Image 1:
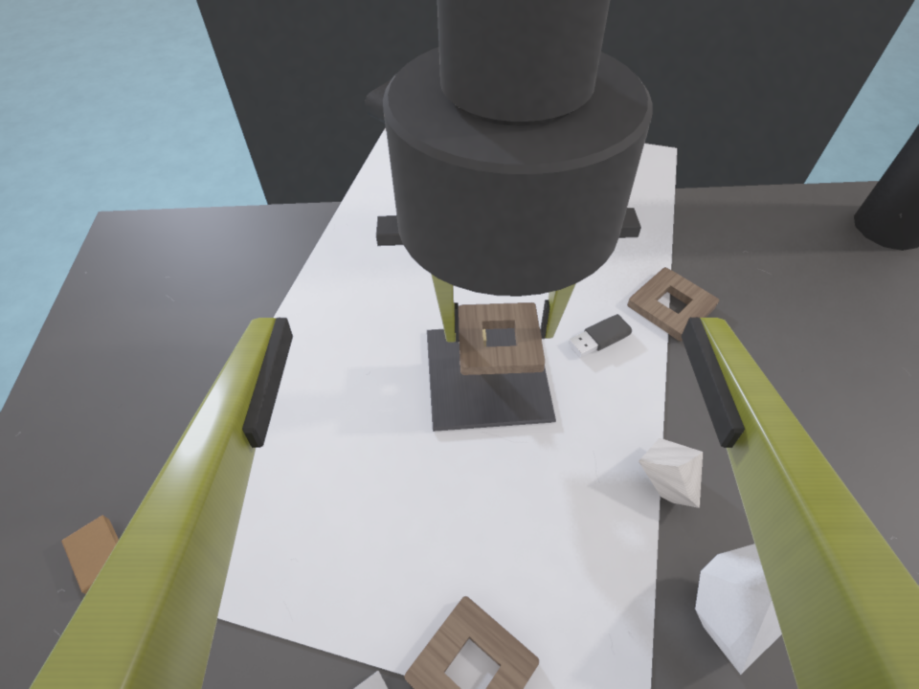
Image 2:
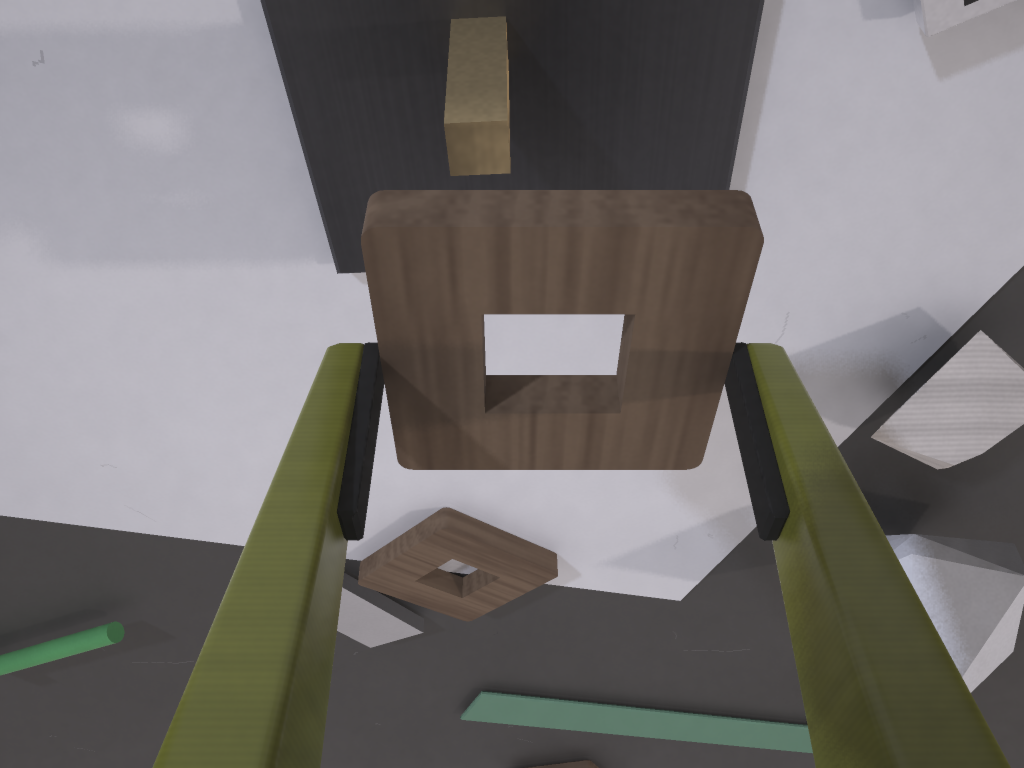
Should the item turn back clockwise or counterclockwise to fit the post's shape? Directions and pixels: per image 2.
counterclockwise
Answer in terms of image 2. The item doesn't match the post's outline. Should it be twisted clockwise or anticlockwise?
anticlockwise
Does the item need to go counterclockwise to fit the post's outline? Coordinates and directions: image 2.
Yes
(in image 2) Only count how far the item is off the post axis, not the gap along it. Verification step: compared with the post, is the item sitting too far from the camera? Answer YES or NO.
YES
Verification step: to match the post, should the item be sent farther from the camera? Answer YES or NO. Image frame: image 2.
NO
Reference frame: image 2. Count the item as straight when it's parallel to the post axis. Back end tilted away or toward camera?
toward
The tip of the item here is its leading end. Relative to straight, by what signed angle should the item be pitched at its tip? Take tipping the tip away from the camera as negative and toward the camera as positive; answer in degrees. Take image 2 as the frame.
+2°
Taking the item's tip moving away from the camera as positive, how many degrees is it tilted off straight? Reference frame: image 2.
2°
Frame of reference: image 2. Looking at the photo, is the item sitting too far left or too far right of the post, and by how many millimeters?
Too far right, 8.4 mm
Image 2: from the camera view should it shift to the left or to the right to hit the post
to the left
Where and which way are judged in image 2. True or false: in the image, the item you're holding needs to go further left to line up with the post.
True
